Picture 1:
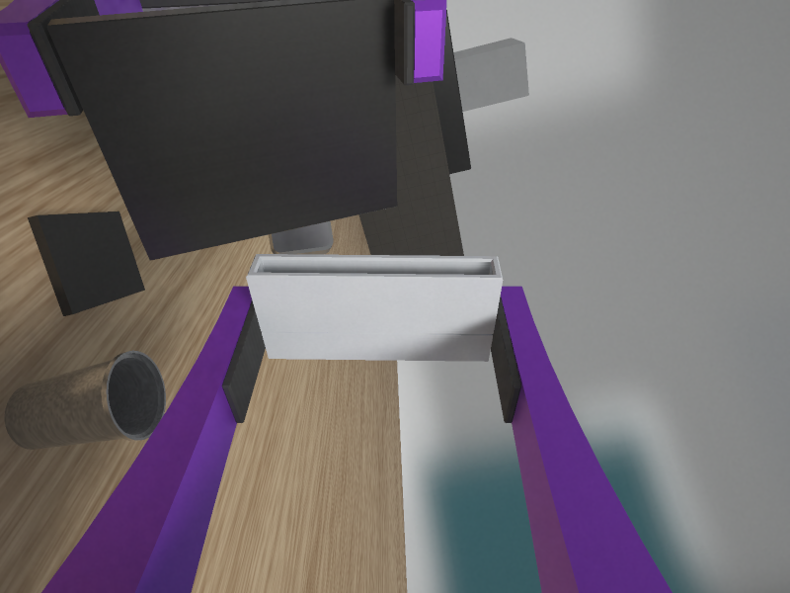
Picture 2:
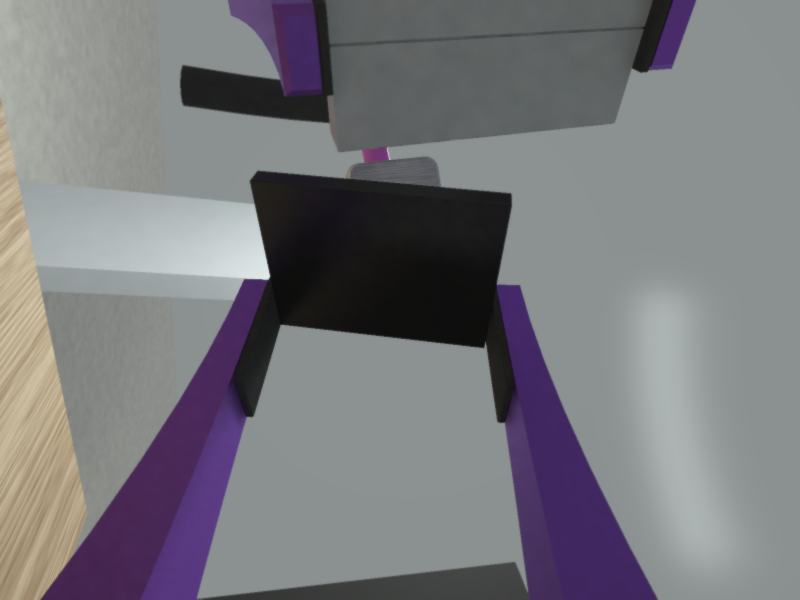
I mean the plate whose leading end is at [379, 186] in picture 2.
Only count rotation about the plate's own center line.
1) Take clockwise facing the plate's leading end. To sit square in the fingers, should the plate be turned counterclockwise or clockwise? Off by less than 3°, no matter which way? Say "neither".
counterclockwise
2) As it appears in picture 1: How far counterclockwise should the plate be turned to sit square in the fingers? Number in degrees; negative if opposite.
-6.8
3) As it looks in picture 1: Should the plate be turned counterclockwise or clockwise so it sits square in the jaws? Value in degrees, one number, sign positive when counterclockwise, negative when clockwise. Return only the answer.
-6.8
